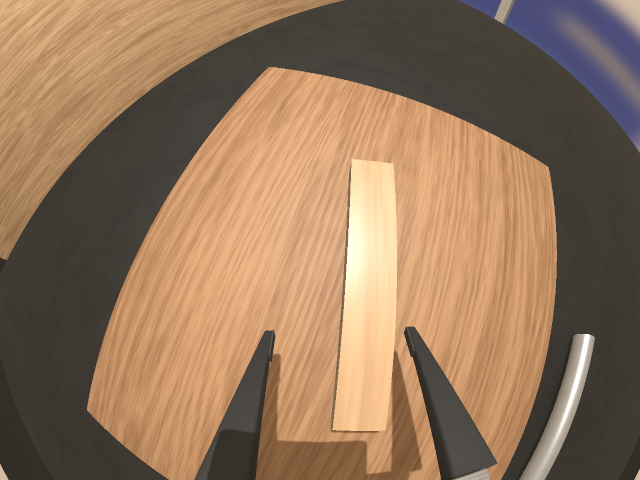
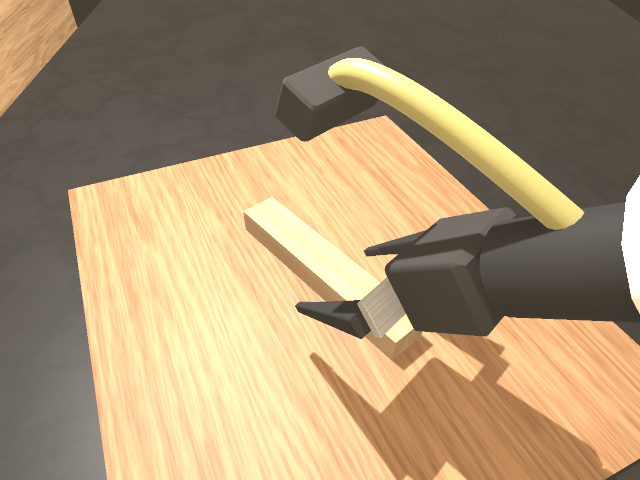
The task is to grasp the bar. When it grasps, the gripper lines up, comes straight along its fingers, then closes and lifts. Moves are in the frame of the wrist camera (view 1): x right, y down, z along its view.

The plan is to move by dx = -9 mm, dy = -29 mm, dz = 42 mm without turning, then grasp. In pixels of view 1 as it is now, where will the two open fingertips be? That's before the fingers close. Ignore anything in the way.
[271, 268] and [373, 267]

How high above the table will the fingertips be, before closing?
9 mm

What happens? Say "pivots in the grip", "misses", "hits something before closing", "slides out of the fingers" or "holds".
hits something before closing

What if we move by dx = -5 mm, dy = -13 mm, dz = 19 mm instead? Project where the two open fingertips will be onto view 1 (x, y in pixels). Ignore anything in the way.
[270, 300] and [387, 298]

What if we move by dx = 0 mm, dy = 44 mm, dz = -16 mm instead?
[274, 418] and [404, 413]

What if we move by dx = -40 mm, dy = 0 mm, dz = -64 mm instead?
[132, 381] and [336, 409]

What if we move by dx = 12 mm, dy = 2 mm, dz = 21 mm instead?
[301, 324] and [412, 320]

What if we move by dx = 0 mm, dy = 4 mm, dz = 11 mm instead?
[278, 332] and [398, 329]

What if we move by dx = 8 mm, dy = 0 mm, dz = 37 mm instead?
[297, 313] and [399, 310]
